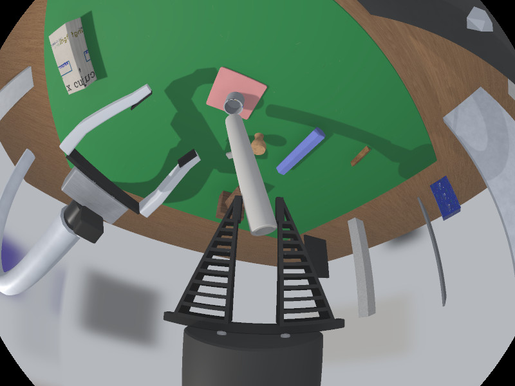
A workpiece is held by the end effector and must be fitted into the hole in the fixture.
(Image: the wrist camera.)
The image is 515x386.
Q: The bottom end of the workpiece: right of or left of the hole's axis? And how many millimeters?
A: Right, 4.5 mm
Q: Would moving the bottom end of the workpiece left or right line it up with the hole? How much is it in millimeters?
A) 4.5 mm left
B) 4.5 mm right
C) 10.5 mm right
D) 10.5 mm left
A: A
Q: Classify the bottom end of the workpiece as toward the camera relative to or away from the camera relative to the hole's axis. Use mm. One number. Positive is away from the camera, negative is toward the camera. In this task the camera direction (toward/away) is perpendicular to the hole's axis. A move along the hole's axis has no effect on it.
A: 7.1
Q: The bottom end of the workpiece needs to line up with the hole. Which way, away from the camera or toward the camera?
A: Toward
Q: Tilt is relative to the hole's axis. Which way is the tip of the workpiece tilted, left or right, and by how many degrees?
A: Left, 16 degrees
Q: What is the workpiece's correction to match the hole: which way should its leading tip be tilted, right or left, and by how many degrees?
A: Right, 16 degrees
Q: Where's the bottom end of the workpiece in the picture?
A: (233, 120)
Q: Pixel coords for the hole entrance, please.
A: (233, 107)
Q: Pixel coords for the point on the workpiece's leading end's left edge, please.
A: (225, 120)
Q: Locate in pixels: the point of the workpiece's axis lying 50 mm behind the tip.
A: (241, 150)
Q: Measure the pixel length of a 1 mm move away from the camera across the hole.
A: 0.7
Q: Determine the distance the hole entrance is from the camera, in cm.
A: 22.1 cm
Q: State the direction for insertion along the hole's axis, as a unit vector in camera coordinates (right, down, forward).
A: [0.04, -0.83, 0.55]
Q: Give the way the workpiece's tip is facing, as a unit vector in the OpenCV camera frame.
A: [-0.24, -0.82, 0.52]
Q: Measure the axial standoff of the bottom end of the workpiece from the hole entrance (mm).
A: 16.8 mm
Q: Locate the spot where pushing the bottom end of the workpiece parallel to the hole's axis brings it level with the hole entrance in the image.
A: (235, 113)
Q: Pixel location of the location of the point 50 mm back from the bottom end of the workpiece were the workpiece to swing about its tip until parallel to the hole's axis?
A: (226, 150)
